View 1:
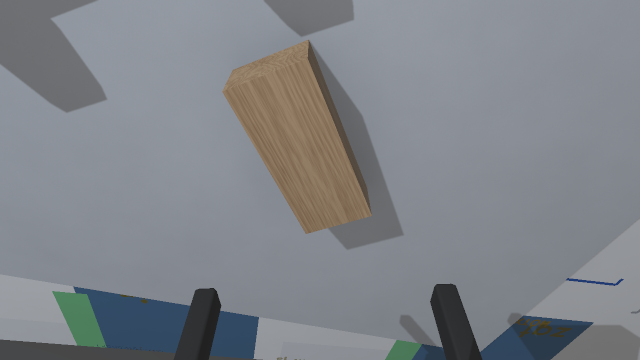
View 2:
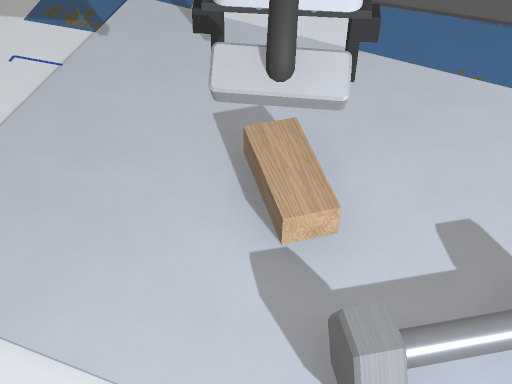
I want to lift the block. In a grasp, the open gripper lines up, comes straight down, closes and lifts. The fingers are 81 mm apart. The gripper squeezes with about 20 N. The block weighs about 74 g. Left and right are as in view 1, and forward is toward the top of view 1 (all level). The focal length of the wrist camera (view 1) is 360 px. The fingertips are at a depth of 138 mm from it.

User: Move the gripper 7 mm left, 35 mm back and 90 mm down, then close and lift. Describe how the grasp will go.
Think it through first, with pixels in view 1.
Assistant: Open fingertips: (248, 205) and (374, 202)
Their height above the table: 14 mm
Way in: clear.
The fingers overlap it by 13 mm from their tips.
Width at the pads: 45 mm
Once gripped, the pads press on it about 5° from head-on.
Weight: about 74 g
Center of mass: (307, 147), 45 mm horizontally from the middle of where it's gripped
The pads can hold that.
Answer: It's held firmly, and lifts cleanly.

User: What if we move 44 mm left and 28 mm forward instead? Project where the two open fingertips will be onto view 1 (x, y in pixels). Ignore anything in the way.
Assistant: (74, 245) and (315, 240)

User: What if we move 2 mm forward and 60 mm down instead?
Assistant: (244, 192) and (402, 188)

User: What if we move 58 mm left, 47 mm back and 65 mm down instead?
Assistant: (159, 249) and (293, 246)

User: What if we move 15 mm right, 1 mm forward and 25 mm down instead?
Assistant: (266, 244) and (451, 240)

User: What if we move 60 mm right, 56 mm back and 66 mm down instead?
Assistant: (353, 256) and (484, 253)

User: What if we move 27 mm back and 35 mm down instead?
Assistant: (243, 267) and (403, 264)
